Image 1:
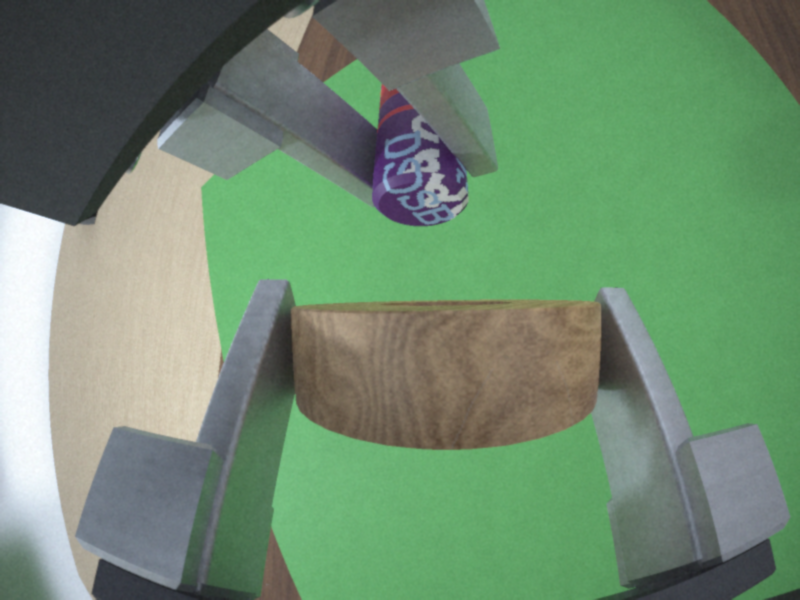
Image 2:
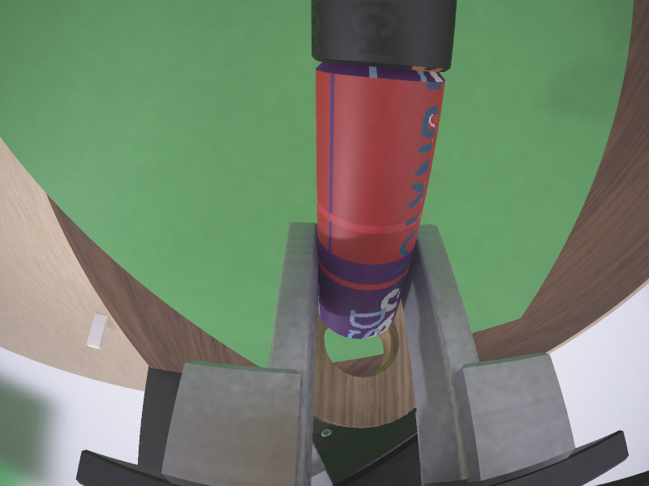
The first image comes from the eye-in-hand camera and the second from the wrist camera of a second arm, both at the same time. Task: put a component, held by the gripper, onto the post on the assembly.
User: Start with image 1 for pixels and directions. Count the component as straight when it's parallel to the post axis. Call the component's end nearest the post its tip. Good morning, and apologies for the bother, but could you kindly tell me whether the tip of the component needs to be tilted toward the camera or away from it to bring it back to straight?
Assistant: Away
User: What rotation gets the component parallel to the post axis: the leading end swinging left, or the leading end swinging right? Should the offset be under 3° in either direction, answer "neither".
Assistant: neither
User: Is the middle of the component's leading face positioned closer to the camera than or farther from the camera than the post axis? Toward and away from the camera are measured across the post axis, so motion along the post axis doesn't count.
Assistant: Farther
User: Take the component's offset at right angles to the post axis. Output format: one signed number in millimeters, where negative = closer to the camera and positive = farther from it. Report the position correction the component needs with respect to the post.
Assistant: -2
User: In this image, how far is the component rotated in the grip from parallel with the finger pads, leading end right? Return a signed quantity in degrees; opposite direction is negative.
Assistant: -2
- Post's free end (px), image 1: (420, 206)
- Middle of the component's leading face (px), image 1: (446, 303)
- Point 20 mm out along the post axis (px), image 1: (419, 300)
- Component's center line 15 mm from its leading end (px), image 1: (446, 381)
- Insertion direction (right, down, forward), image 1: [0.03, -0.95, 0.30]
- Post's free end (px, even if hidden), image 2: (357, 309)
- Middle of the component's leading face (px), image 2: (362, 339)
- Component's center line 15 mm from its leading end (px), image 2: (352, 350)
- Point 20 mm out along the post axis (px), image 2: (351, 348)
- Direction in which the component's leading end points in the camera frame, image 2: [0.13, -0.55, -0.83]
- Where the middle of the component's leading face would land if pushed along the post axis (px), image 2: (370, 299)
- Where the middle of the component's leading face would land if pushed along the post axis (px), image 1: (444, 210)
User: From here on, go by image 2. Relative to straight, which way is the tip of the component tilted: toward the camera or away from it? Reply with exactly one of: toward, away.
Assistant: toward
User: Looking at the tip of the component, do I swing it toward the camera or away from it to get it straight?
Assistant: Away
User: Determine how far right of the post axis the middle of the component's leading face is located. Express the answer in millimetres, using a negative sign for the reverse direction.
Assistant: 3
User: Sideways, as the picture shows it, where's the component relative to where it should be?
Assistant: Too far right
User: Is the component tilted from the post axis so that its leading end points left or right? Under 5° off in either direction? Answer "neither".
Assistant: Right
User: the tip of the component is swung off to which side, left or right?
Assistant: right
